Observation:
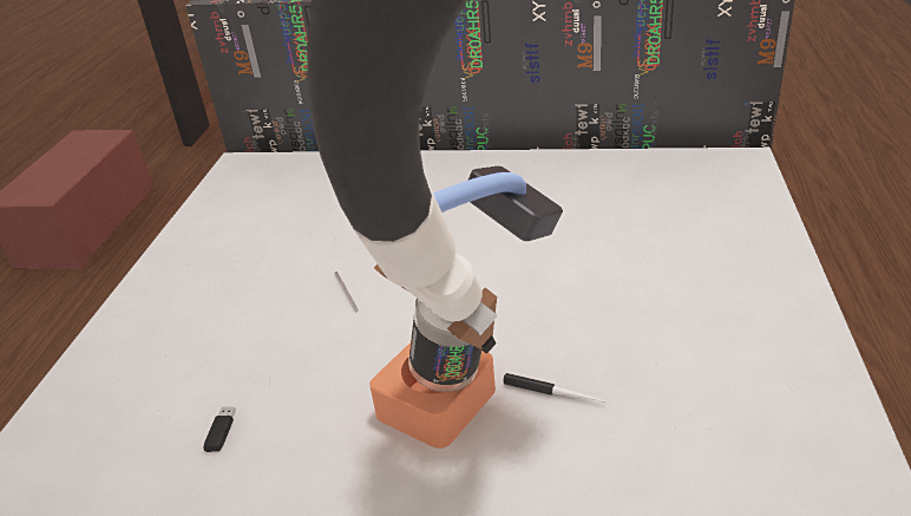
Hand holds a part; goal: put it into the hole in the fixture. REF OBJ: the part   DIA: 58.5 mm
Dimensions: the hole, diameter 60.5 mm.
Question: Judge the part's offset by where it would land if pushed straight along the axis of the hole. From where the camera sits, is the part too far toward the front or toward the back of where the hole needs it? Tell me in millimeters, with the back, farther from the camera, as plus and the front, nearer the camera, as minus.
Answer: -7.5 mm
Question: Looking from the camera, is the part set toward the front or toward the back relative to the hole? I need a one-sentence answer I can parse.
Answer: It is set toward the front.
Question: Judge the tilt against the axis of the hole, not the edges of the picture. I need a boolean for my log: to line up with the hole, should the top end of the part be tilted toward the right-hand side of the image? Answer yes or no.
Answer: no
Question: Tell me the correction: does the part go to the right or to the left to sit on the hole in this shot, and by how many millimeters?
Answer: To the left, 6.2 millimeters
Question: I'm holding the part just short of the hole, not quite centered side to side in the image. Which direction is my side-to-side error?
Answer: Rightward.
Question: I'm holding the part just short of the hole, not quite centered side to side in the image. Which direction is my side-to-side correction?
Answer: Leftward.
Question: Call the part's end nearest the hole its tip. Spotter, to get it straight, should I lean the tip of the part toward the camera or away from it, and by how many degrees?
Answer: Toward the camera, 12.0°
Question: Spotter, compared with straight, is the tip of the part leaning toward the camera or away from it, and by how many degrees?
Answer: Away from the camera, 12.0°
